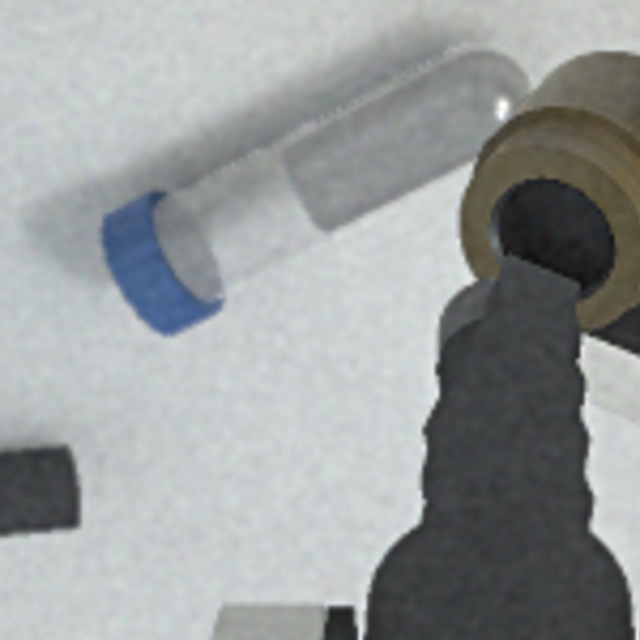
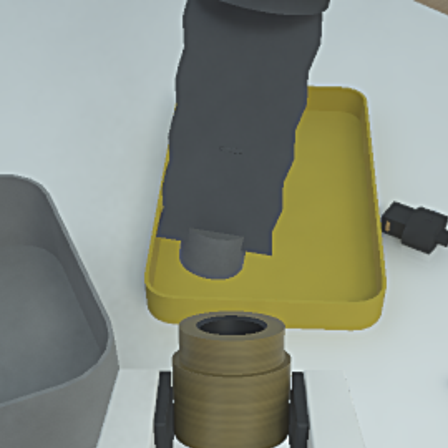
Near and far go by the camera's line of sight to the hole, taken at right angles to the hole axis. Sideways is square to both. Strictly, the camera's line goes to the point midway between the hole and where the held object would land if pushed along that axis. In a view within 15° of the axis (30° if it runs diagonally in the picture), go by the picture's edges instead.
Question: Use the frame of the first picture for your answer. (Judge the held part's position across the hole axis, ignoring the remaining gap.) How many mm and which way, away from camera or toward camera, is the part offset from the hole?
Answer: 4.1 mm away from the camera.

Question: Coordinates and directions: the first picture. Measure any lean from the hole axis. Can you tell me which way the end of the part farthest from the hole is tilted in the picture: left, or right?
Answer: Right

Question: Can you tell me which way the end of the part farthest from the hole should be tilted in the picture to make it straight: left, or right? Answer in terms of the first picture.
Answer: Left

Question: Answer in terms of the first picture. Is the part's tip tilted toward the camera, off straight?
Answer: No.
